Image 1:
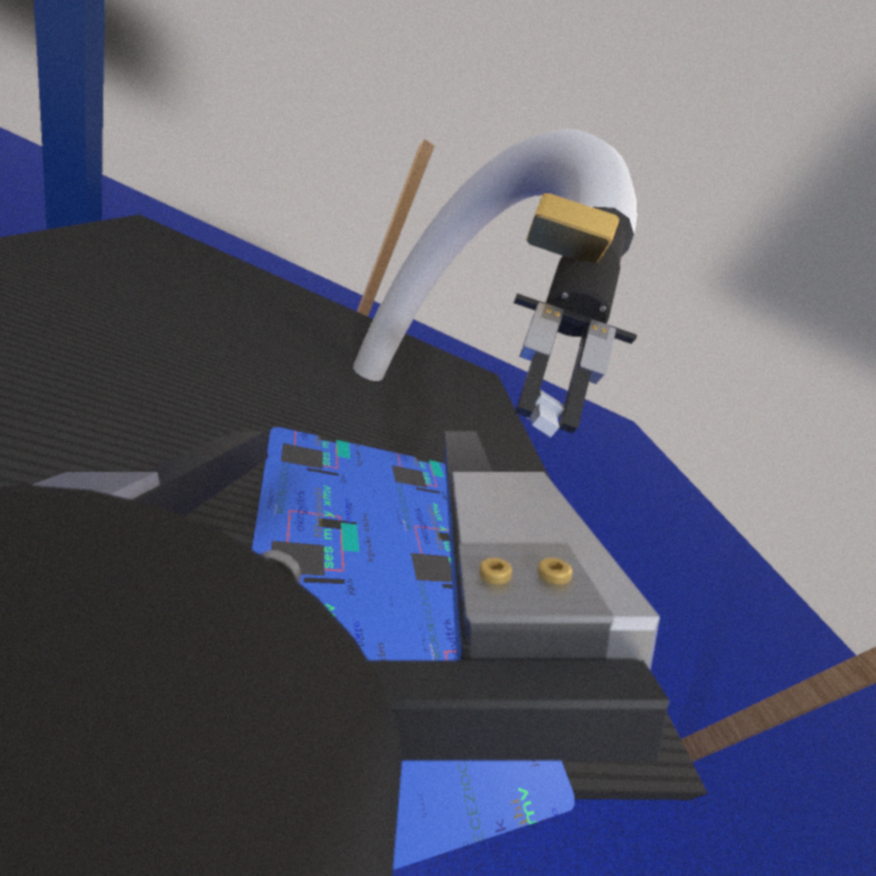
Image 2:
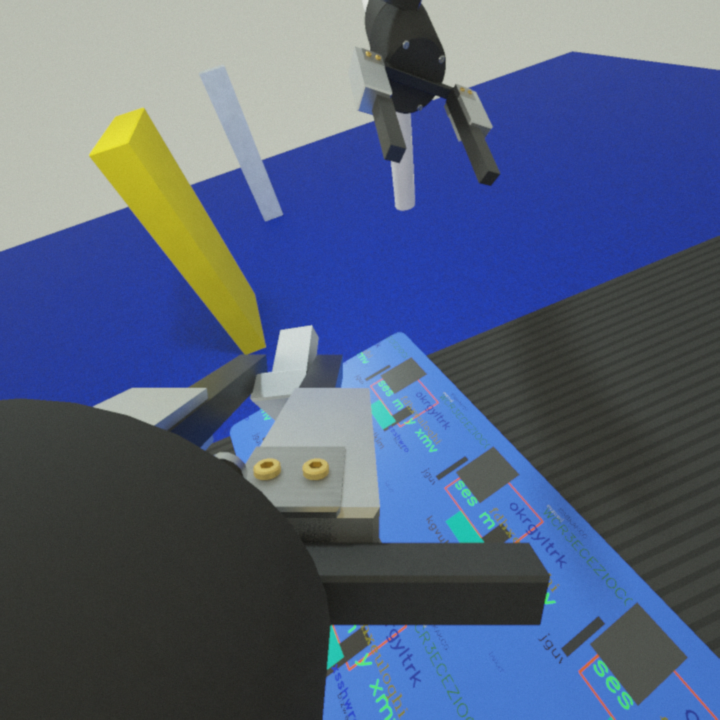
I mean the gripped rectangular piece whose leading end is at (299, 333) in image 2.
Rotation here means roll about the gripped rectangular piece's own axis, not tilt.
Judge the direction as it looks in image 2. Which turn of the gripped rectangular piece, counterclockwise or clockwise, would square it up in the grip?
Clockwise

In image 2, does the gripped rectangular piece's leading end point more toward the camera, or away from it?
Away
